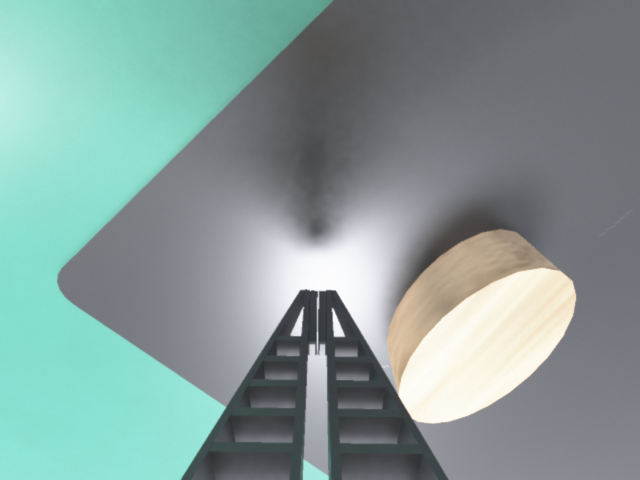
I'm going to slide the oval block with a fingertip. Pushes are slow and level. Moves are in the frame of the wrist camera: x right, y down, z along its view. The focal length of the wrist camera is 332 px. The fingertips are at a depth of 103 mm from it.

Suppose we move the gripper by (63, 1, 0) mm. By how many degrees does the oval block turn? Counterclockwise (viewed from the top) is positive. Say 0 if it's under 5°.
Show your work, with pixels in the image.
The push goes from (318, 295) to (520, 297).
In the image, it goes mostly right.
The center of mass is at (464, 331). Projected to the push's height, it's at (468, 338).
The push's line passes above the center of mass.
Pushing right, above the center of mass, turns it clockwise.
Answer: -39

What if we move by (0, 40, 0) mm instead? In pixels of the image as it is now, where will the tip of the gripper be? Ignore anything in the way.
(318, 424)

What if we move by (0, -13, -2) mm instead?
(318, 253)

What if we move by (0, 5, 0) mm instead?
(318, 312)

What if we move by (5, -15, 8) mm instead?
(334, 247)

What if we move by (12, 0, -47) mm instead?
(390, 342)
